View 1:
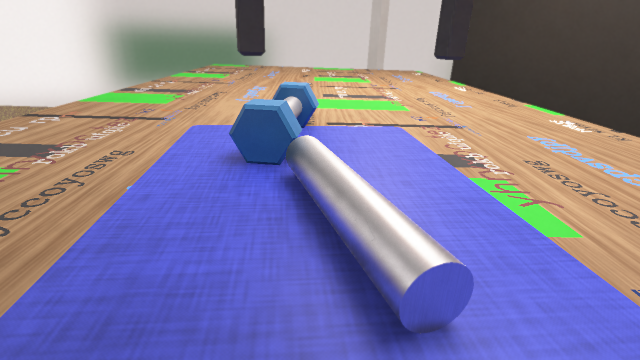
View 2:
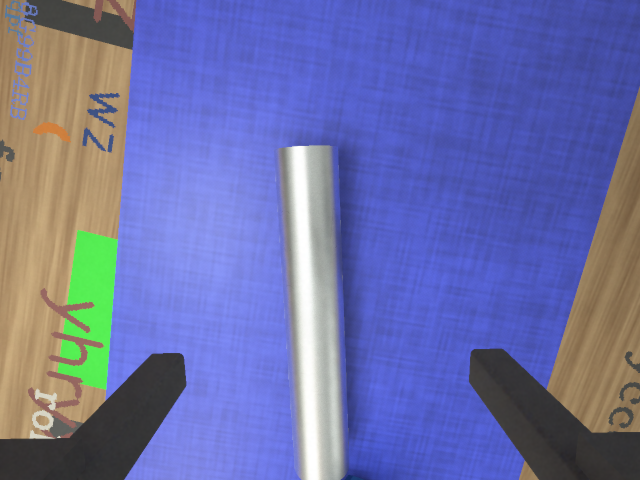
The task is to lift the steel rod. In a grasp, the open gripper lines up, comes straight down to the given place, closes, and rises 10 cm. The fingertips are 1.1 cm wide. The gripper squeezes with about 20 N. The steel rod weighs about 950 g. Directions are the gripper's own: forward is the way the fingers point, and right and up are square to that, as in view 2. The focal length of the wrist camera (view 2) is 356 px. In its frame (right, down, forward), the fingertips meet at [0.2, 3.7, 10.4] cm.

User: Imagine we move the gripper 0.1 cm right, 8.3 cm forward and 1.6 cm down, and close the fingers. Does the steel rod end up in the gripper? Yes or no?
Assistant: Yes

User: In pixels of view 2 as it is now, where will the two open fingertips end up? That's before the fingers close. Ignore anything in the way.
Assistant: [249, 313] and [404, 311]

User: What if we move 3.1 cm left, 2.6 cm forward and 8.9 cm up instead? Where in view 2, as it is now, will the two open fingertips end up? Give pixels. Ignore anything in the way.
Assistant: [101, 74] and [353, 68]

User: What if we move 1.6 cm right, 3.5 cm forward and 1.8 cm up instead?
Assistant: [258, 275] and [474, 272]

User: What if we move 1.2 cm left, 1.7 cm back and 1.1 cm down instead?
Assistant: [118, 441] and [442, 438]
